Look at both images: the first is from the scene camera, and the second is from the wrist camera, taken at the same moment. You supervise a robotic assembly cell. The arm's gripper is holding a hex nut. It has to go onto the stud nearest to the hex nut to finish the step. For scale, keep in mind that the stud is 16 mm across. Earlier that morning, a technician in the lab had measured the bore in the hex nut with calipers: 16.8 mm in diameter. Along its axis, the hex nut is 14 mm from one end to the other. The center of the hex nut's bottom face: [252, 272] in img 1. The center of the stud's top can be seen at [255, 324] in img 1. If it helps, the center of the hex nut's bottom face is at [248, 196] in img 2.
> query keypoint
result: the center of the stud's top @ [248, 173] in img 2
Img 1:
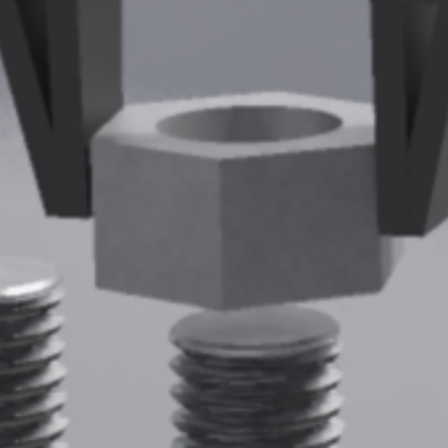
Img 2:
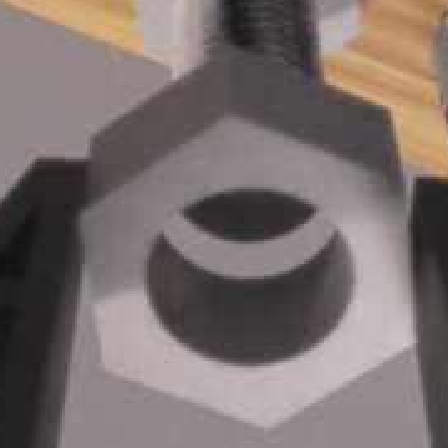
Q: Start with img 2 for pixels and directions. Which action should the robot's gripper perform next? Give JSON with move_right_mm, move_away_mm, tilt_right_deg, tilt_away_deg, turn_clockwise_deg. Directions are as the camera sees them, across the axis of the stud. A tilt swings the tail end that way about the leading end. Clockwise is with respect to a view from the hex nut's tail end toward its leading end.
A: {"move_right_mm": 0.0, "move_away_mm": 0.4, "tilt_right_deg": 0, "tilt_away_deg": 0, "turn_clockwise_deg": 0}
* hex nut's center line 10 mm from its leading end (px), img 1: [250, 163]
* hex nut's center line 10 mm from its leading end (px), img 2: [249, 256]
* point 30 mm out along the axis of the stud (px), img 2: [251, 368]
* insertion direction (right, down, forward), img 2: [0.01, -0.45, 0.89]
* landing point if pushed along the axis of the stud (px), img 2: [248, 169]
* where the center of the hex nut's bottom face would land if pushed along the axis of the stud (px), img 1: [253, 325]
